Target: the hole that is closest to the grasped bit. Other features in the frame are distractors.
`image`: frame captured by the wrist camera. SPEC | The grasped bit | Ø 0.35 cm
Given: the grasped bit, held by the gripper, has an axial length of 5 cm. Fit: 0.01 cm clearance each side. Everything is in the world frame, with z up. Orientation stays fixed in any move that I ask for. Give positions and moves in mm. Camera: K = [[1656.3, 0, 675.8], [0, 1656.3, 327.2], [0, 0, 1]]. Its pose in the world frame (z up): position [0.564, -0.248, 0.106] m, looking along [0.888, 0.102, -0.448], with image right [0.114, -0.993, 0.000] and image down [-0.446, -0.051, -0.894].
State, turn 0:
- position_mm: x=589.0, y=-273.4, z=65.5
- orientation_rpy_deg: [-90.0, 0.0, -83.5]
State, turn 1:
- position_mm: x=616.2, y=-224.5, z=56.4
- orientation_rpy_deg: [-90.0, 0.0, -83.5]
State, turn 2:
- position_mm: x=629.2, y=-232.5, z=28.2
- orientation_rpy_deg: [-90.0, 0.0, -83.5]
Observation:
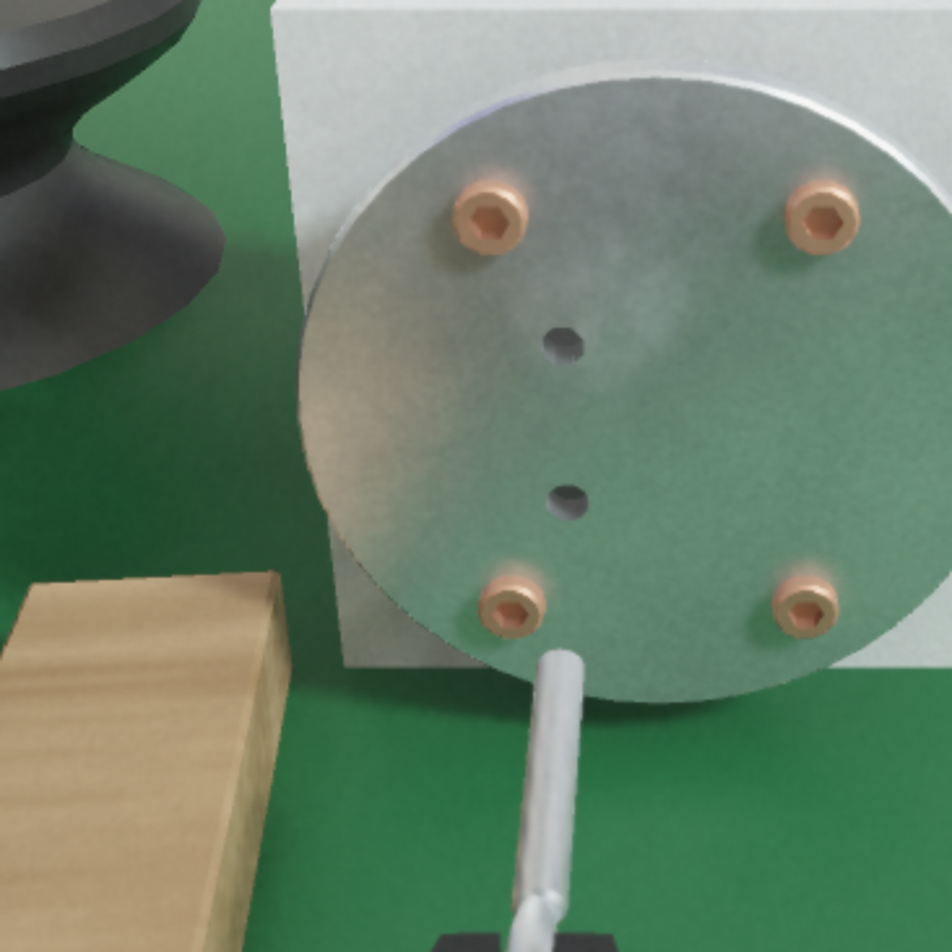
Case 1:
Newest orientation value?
[-90.0, 0.0, -83.5]
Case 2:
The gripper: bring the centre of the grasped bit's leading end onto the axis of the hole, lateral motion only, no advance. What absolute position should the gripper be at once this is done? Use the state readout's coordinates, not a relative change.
x=629.1, y=-231.5, z=25.8
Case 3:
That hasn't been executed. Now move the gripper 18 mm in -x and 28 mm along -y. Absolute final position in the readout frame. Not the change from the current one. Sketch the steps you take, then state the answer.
Now at x=629.2, y=-232.5, z=28.2
Move by x=-18.0, y=-28.0, z=0.0
x: 629.2 - 18.0 = 611.2
y: -232.5 - 28.0 = -260.5
z: 28.2 + 0.0 = 28.2
Final answer: x=611.2, y=-260.5, z=28.2
